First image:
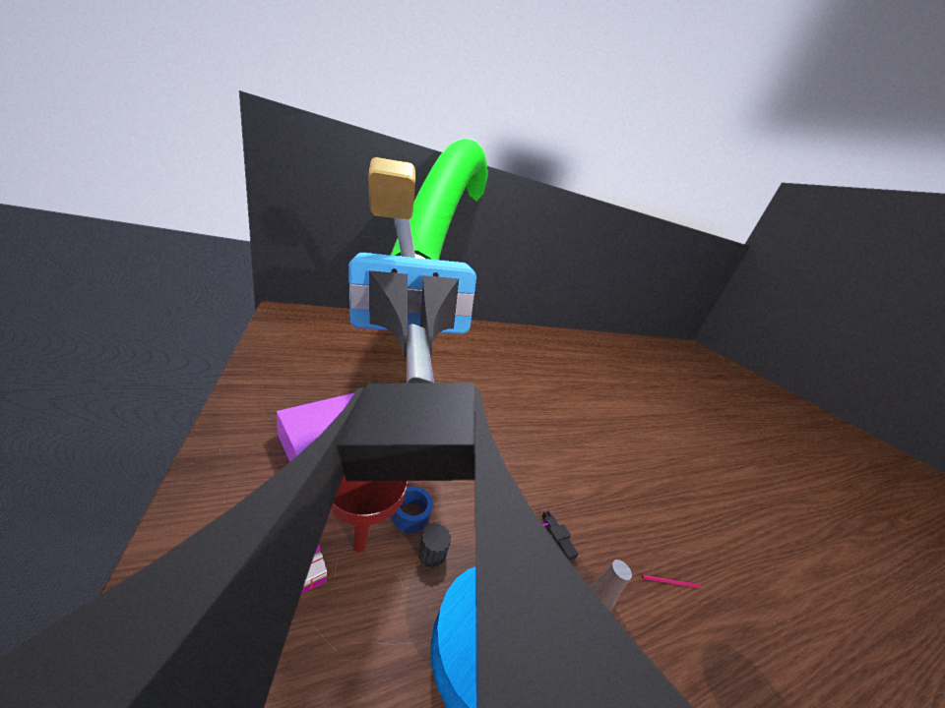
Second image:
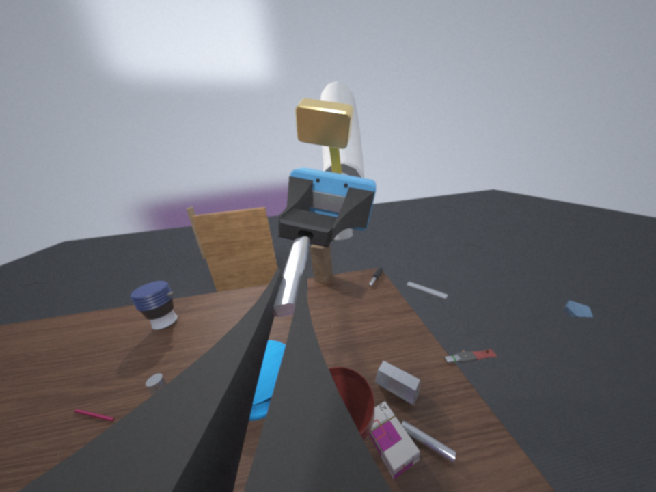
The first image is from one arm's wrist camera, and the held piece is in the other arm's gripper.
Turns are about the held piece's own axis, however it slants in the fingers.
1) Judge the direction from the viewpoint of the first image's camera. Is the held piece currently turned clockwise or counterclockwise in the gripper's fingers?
clockwise
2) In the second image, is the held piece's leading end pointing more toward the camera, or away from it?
away
